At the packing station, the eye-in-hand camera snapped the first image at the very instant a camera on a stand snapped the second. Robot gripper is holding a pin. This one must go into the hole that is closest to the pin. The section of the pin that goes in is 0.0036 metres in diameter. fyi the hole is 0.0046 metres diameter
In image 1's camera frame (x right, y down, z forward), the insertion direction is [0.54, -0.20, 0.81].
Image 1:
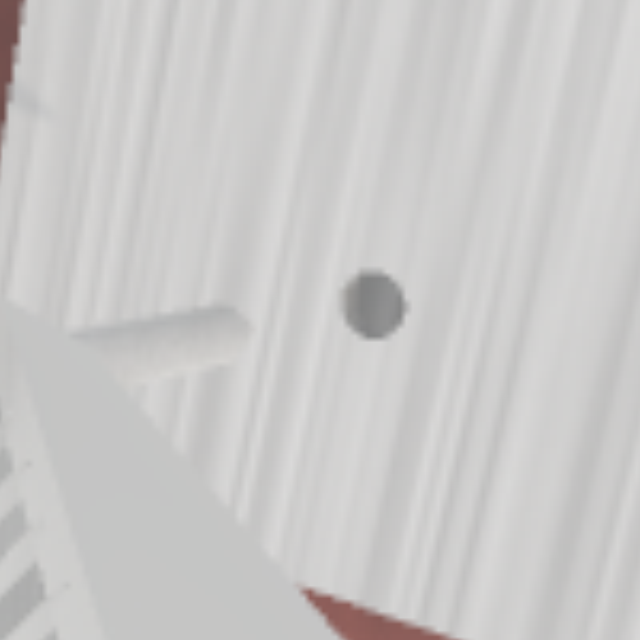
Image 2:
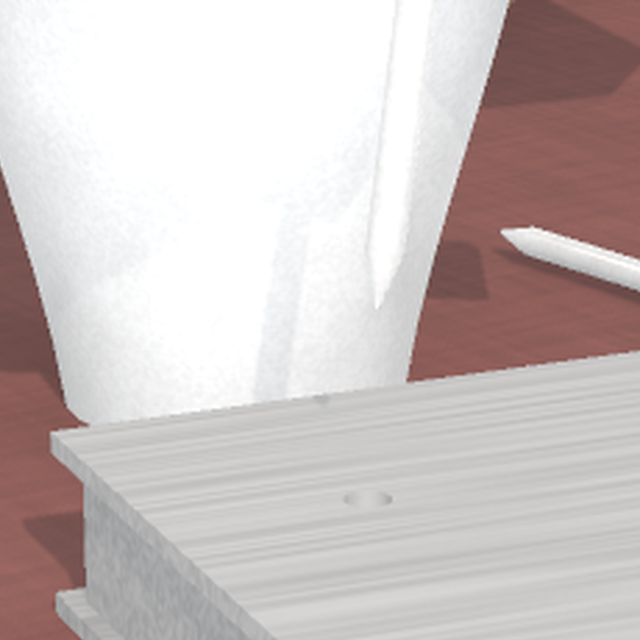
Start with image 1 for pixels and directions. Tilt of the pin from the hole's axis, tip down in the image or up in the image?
down
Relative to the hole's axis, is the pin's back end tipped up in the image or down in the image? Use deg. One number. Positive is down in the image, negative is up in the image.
-3.2
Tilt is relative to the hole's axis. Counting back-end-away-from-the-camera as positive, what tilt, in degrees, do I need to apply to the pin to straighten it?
5.8 degrees
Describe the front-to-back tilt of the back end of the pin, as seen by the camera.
Leaning toward the camera
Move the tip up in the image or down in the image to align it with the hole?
down
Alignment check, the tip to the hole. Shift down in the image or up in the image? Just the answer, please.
down
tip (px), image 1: (251, 328)
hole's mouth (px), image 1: (373, 304)
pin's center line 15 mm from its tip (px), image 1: (154, 347)
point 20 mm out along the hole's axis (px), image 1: (243, 354)
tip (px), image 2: (377, 307)
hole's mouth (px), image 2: (367, 499)
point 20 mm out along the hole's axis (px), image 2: (368, 288)
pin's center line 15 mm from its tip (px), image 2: (397, 145)
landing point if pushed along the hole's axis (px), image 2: (376, 495)
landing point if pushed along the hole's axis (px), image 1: (367, 286)
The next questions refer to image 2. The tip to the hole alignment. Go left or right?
left
